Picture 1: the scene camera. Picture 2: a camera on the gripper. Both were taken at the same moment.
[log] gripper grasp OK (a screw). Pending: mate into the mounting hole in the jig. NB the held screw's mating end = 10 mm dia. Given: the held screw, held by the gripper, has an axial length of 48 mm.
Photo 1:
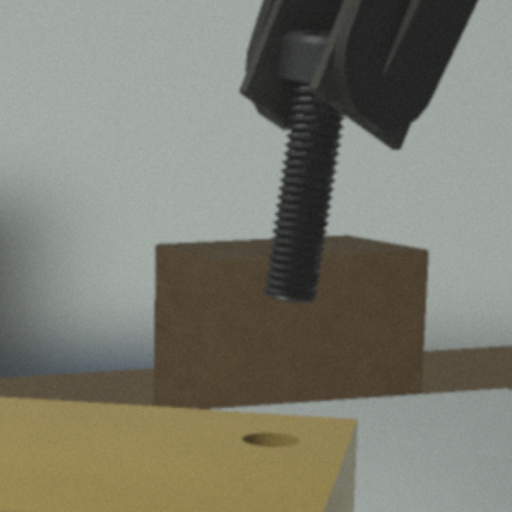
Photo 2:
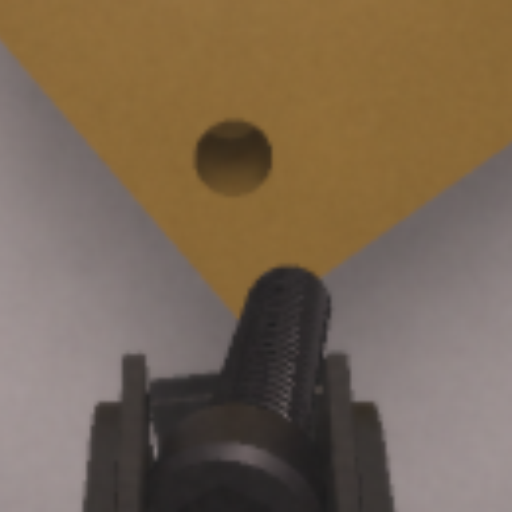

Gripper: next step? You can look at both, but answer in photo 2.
Tilt the screw's back end 9.3° to the right, pivoting on its tip. Move the screw 5.0 mm to the left and 10.5 mm toward the viewer. Then slide it straight in.
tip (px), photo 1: (289, 296)
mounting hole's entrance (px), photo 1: (270, 439)
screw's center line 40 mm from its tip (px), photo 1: (322, 79)
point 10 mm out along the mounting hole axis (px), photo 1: (272, 386)
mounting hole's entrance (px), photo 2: (233, 158)
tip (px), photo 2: (289, 303)
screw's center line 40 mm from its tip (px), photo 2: (241, 482)
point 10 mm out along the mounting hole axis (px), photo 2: (234, 182)
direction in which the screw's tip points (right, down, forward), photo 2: [0.18, -0.45, 0.88]
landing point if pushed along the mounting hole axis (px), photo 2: (278, 229)
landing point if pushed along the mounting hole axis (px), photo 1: (285, 425)
